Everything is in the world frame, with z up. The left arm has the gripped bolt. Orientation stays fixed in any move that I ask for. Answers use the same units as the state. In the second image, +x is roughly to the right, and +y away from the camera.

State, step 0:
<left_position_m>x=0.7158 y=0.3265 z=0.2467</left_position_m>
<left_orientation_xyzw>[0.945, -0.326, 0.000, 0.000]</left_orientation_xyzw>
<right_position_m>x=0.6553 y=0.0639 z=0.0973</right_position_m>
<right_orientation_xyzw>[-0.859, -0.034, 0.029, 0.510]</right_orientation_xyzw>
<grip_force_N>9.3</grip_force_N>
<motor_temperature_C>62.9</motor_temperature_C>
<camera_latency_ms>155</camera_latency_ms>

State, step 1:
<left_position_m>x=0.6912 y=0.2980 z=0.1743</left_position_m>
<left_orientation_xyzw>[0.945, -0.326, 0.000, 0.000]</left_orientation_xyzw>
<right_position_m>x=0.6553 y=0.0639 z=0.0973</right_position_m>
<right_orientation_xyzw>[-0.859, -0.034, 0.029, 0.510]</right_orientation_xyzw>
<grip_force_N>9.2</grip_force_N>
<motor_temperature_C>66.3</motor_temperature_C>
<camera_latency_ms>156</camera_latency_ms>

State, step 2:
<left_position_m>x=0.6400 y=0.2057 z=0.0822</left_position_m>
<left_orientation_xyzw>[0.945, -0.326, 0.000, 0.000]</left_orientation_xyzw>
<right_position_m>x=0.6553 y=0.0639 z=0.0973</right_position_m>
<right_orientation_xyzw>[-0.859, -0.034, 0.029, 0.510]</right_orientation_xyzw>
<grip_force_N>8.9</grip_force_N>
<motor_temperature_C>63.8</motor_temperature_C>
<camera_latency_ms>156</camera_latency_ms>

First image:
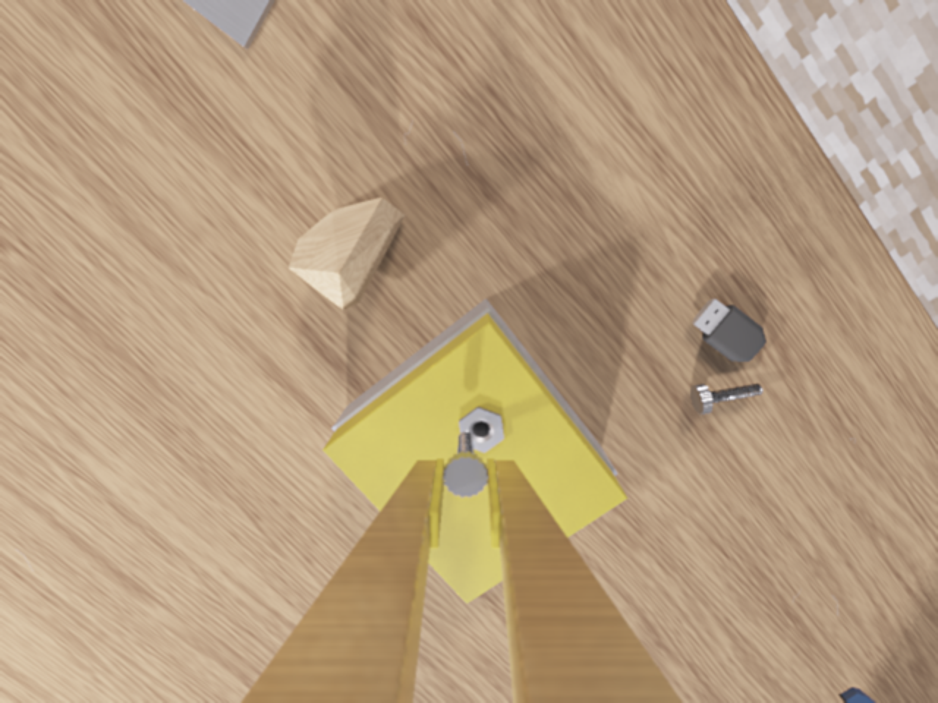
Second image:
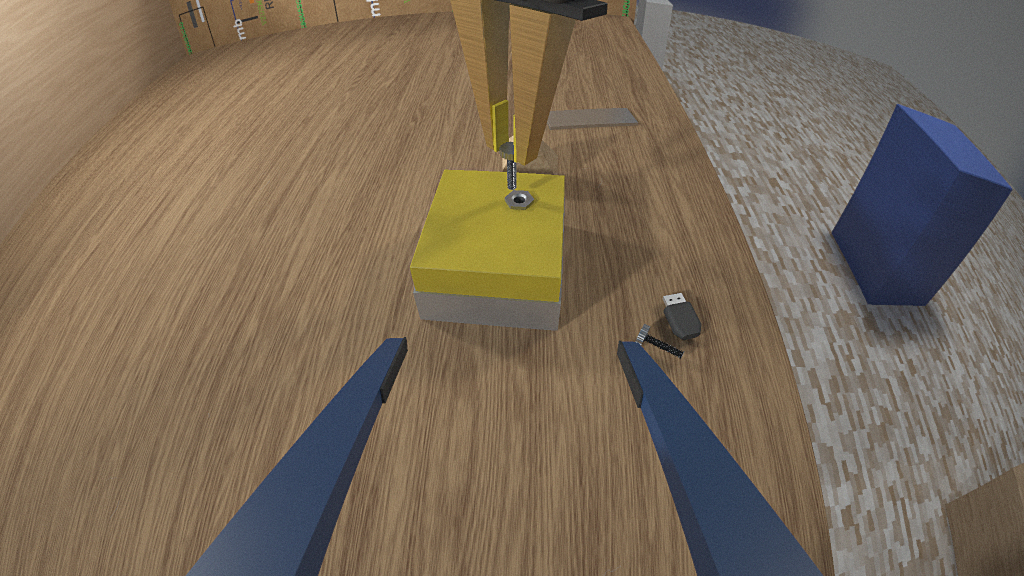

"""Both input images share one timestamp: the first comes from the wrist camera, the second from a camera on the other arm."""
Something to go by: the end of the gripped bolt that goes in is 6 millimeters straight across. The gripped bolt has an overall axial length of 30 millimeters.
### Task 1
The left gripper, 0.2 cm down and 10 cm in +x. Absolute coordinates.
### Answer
x=0.7400 y=0.2057 z=0.0802
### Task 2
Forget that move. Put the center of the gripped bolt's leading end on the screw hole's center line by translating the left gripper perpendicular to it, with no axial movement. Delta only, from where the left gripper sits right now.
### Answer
x=0.0050 y=-0.0035 z=0.0000
